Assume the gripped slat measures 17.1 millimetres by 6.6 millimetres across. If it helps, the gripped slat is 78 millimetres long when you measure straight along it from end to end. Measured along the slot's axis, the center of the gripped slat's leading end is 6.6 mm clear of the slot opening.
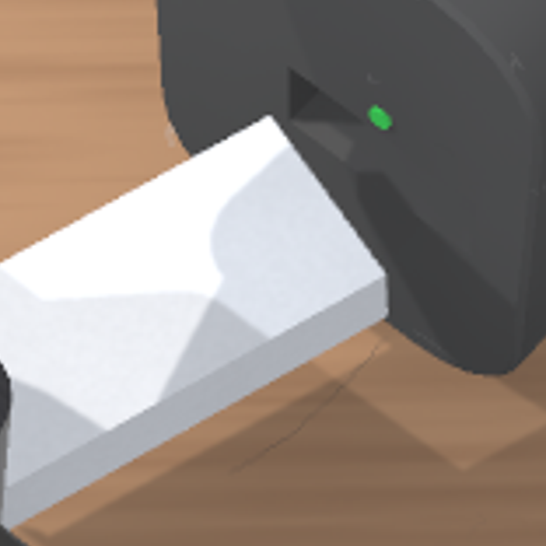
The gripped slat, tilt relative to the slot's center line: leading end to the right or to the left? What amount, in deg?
16° right
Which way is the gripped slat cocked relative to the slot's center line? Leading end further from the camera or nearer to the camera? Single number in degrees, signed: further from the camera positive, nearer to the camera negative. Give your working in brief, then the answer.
If it were straight, the gripped slat would be seen about 68° from end-on
It's seen about 76° from end-on
Its tail end leans 76 - 68 = 8° further from the camera, so its leading end points nearer to the camera
Answer: -8
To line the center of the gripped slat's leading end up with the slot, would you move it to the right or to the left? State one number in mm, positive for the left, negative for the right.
0.1
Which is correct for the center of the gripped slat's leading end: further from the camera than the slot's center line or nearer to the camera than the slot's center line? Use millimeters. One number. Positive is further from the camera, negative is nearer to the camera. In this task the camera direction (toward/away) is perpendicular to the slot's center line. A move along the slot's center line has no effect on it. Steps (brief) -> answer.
Leading end at x=330, y=214, slot at x=380, y=161
Gap along the axis ≈ 6.6 mm
Pushed straight in, it lands at x=384, y=158
Its miss has a component of 5.0 px nearer to the camera
Scale that way ≈ 4.91 px/mm
Offset = 5.0 / 4.91 = 1.0 mm
Answer: -1.0
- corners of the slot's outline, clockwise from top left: x=288, y=66, x=474, y=203, x=470, y=255, x=289, y=121
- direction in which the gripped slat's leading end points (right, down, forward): [0.85, -0.49, 0.20]
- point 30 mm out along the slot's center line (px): x=129, y=419
